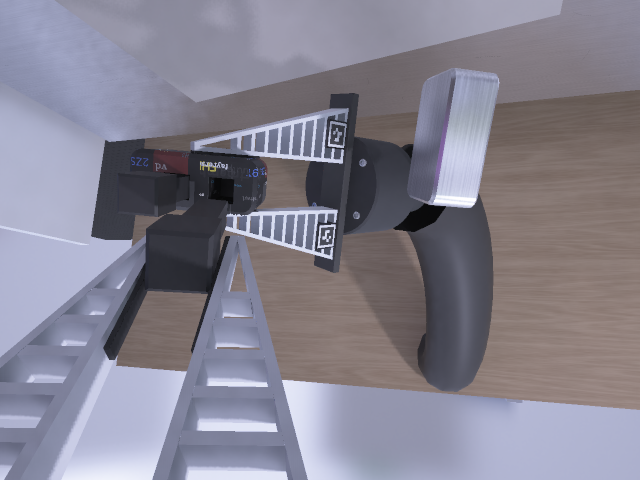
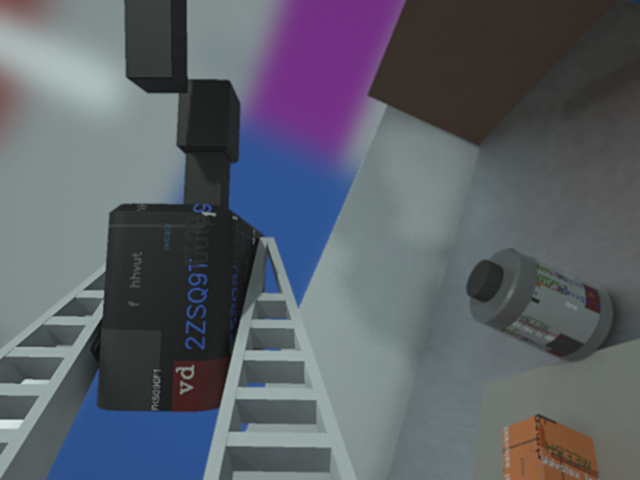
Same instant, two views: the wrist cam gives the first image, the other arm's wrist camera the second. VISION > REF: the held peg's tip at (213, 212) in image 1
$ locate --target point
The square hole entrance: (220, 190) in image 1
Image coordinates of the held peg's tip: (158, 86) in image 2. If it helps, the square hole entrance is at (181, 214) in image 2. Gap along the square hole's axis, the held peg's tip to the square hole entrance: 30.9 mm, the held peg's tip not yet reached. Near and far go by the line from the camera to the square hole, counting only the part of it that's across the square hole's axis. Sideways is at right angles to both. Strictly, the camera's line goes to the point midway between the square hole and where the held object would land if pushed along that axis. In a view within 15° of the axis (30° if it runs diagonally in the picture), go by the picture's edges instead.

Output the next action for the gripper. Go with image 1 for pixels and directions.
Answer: Swing the held peg's rear end 7° left, pivoting on its tip. Move the held peg 3.8 mm left and 6.1 mm up in the image. Then slide it straight in.
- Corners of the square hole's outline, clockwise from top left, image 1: (208, 176), (233, 179), (232, 204), (207, 201)
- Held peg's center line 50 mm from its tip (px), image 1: (192, 242)
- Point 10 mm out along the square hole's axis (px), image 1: (215, 192)
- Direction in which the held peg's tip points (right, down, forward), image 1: [-0.15, -0.24, 0.96]
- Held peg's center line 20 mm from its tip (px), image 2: (157, 2)
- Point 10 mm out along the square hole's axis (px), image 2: (183, 175)
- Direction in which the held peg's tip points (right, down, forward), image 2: [0.00, 1.00, 0.04]
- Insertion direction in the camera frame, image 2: [-0.02, 1.00, -0.09]
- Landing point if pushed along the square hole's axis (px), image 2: (151, 211)
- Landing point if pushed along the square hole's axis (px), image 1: (229, 203)

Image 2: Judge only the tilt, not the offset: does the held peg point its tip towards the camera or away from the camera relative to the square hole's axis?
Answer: Away
